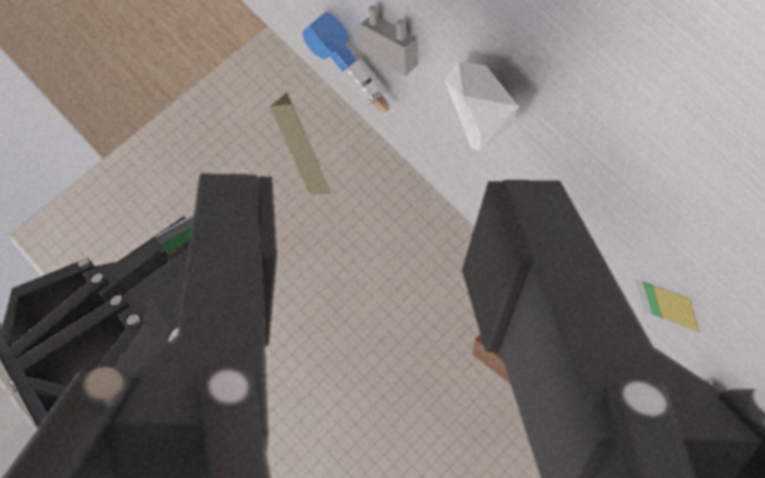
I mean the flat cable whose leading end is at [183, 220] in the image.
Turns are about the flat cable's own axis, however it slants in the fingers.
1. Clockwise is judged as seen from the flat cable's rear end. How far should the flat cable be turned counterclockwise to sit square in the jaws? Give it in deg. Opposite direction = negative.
-15

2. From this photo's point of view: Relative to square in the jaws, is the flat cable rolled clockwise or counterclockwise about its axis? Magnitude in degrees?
Clockwise, 15°

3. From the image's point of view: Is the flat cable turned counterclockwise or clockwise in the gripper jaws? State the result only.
Clockwise

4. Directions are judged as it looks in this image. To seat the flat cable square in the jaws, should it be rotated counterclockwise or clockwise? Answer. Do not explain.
Counterclockwise
